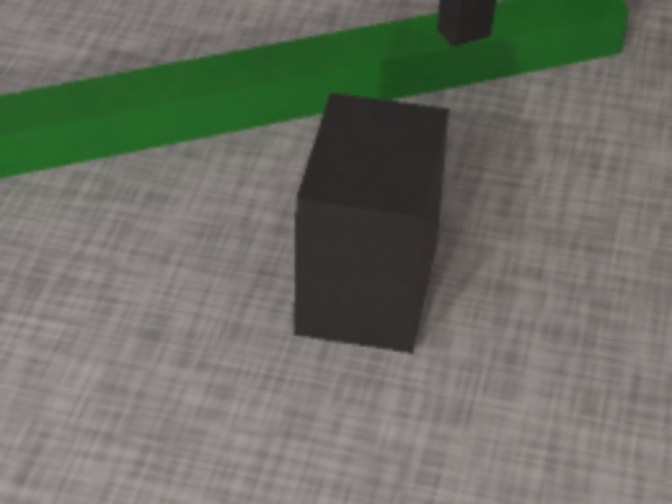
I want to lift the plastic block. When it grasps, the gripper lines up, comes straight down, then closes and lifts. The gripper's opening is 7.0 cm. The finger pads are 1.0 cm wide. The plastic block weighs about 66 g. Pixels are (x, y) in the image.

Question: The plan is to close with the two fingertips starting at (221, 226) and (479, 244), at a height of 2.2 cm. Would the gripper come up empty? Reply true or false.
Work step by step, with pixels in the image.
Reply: Way in: clear.
The fingers overlap it by 2.7 cm from their tips.
Width at the pads: 3.3 cm
Once gripped, the pads press on it about 5° from head-on.
Weight: about 66 g
Center of mass: (371, 222), 0.3 cm horizontally from the middle of where it's gripped
The pads can hold that.
Answer: false
